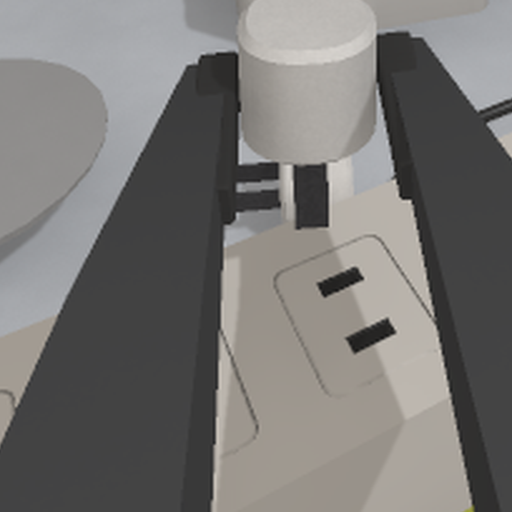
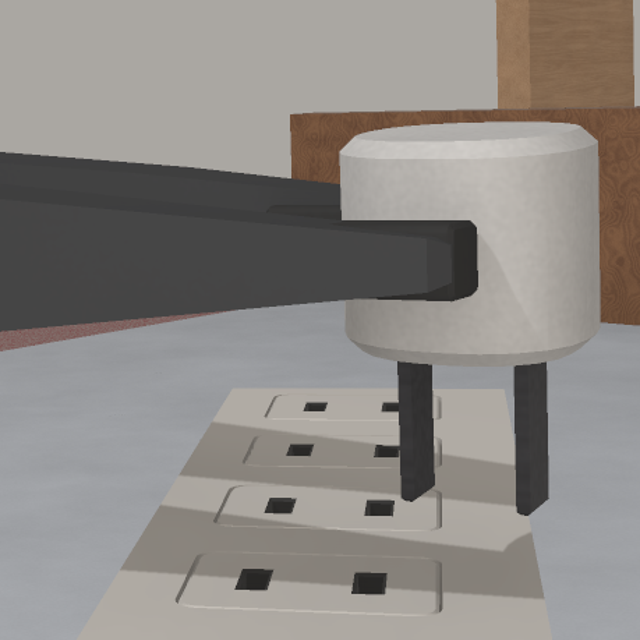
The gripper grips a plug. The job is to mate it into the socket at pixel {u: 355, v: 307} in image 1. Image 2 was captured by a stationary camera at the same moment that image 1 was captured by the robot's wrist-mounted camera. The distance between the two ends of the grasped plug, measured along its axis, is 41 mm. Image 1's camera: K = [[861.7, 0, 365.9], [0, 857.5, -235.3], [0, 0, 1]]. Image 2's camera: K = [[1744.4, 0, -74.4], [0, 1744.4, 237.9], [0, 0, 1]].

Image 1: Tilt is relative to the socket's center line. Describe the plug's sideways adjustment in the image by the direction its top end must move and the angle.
Left, 2.3°
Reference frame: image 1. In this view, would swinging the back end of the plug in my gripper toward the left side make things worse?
No
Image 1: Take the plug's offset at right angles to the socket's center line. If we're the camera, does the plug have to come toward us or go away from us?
toward us
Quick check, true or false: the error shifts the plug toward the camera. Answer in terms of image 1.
False
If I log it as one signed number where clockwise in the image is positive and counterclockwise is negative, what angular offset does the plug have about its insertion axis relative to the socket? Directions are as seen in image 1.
20.2°
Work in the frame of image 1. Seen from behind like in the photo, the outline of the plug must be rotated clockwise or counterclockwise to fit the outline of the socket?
counterclockwise
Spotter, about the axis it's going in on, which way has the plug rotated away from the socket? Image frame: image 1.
Clockwise
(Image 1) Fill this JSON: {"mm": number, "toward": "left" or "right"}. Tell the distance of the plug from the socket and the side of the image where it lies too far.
{"mm": 7, "toward": "left"}
